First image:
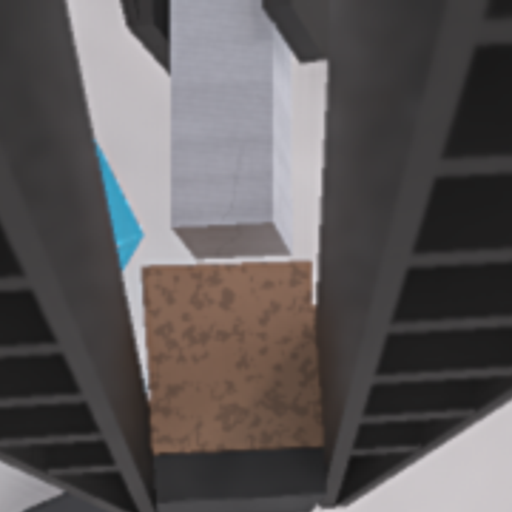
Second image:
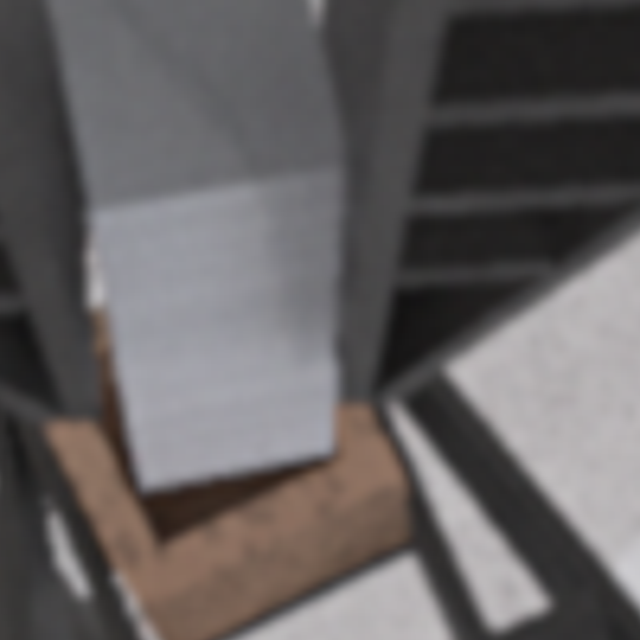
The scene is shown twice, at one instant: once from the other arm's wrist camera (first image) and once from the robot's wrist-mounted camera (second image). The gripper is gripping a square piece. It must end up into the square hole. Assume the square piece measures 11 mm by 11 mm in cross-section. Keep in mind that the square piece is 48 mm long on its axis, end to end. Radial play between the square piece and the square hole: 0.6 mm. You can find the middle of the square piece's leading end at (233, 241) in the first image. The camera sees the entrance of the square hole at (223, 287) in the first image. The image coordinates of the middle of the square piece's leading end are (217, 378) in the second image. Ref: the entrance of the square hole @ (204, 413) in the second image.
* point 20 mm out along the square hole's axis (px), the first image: (210, 101)
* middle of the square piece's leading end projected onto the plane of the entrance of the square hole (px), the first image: (236, 287)
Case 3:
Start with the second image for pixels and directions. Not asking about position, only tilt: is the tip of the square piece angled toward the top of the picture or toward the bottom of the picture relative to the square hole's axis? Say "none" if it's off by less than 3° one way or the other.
none
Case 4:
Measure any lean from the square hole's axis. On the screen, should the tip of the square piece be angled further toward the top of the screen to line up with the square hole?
Yes
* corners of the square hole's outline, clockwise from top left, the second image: (66, 368), (251, 277), (343, 457), (158, 550)
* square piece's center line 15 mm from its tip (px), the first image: (233, 102)
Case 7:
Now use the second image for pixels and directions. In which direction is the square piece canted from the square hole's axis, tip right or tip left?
left
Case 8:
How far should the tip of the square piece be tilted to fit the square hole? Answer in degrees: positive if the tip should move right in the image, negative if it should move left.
+3°
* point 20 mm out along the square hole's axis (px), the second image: (173, 324)
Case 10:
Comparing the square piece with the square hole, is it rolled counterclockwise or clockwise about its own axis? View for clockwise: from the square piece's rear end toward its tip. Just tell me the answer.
clockwise
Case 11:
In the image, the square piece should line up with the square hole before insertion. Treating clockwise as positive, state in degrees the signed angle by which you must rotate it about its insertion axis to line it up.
-15°
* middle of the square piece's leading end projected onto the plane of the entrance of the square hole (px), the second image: (224, 398)
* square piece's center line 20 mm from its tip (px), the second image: (209, 270)
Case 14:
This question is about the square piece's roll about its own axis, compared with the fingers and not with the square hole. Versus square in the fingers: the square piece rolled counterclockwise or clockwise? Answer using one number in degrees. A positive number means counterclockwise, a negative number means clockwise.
7
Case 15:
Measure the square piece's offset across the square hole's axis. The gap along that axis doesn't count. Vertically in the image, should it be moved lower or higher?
Lower
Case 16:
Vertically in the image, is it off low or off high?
High
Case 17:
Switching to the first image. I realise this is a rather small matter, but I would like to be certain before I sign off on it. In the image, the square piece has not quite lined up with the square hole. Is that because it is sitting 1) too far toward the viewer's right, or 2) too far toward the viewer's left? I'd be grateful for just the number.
1
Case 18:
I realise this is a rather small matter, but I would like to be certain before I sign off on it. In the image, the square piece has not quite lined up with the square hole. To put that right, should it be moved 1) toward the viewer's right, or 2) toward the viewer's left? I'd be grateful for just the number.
2
